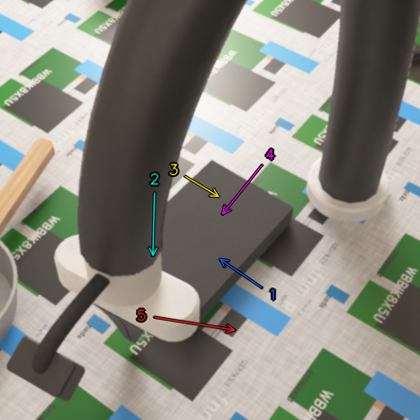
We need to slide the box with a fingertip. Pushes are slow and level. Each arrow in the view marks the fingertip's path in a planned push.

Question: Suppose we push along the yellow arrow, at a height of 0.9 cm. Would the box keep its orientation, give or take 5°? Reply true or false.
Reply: false
